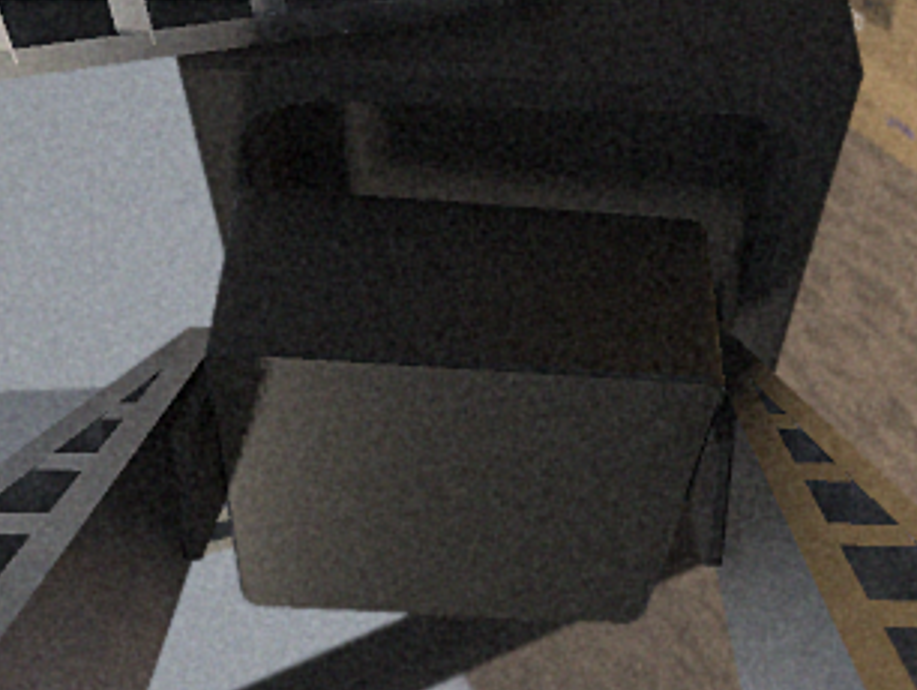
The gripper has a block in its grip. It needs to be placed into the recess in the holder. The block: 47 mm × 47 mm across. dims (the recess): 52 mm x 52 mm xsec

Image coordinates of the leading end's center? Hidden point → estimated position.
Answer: [461, 351]

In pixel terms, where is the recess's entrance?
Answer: [517, 296]

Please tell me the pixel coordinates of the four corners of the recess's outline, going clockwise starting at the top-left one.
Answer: [254, 115], [787, 129], [712, 431], [314, 422]

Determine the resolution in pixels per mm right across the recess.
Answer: 8.8

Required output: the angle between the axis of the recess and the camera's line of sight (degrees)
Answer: 49 degrees

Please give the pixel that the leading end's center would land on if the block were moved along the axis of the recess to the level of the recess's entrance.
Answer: [464, 308]

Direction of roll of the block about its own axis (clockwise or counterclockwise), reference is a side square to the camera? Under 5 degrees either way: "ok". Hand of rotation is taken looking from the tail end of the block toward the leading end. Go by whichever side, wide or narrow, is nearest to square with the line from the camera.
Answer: ok

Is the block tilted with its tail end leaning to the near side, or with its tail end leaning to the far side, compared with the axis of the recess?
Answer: near side

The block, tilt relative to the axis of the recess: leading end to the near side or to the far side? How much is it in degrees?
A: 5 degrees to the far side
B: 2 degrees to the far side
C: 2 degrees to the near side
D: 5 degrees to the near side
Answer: B

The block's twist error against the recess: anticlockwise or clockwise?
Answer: The twist error is clockwise.

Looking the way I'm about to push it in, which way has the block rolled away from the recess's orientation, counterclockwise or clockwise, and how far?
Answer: Clockwise, 4°.

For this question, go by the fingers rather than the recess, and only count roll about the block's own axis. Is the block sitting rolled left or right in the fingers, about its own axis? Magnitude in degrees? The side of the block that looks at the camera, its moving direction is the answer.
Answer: right, 4 degrees
